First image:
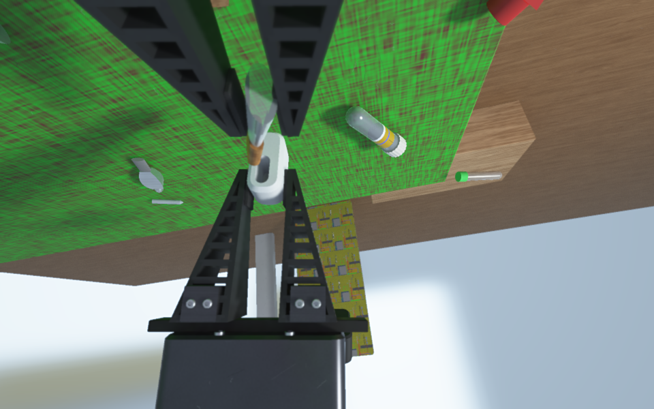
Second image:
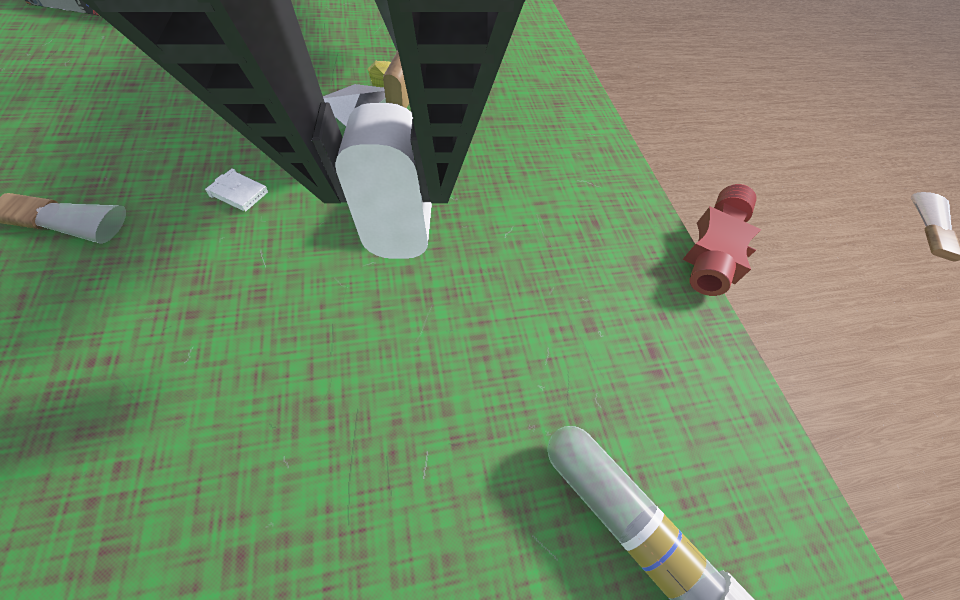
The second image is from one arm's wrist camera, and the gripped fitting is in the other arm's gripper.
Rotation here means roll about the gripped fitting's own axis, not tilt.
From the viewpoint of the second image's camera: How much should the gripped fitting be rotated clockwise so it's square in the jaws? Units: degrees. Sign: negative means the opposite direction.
-7

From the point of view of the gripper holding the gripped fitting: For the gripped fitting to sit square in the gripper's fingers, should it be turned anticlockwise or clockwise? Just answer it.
clockwise

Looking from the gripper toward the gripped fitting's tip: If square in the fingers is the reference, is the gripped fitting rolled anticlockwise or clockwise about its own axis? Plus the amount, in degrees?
7 degrees anticlockwise

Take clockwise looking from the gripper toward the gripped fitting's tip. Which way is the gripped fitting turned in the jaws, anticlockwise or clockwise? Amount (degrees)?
7 degrees anticlockwise

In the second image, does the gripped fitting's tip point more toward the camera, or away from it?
toward
